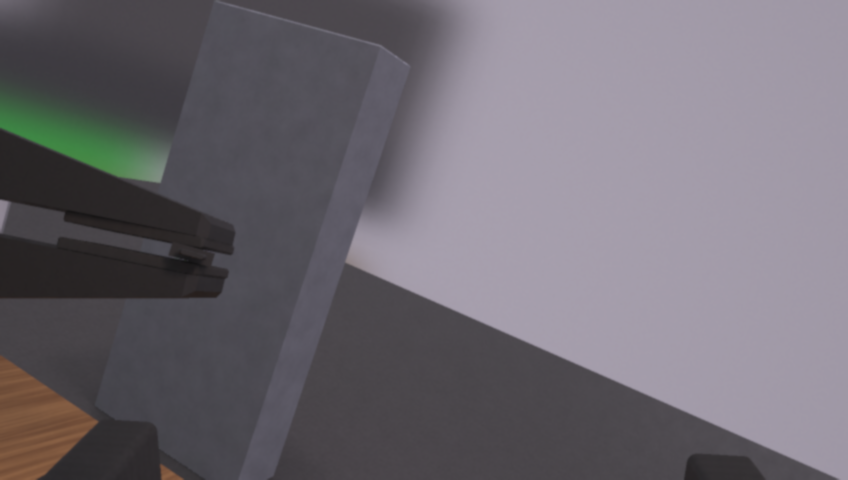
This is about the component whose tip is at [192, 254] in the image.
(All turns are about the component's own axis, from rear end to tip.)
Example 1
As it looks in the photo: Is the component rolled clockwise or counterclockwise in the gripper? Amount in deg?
clockwise, 4°

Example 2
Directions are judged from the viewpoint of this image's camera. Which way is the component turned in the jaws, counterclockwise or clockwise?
clockwise

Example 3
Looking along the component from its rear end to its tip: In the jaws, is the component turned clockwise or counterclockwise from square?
counterclockwise
